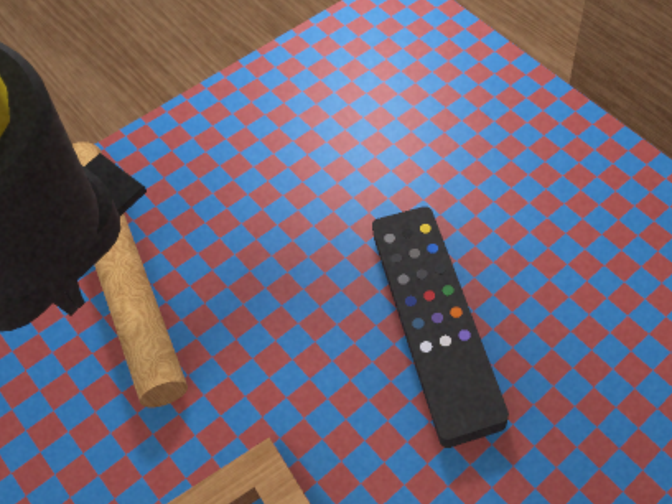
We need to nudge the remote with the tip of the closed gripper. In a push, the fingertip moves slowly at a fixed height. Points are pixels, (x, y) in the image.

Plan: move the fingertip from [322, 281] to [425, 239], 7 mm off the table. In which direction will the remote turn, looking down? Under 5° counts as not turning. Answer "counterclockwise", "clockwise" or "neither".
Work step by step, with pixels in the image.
In the image, it goes mostly right.
The center of mass is at [435, 318].
The push's line passes above the center of mass.
Pushing right, above the center of mass, turns it clockwise.
Answer: clockwise
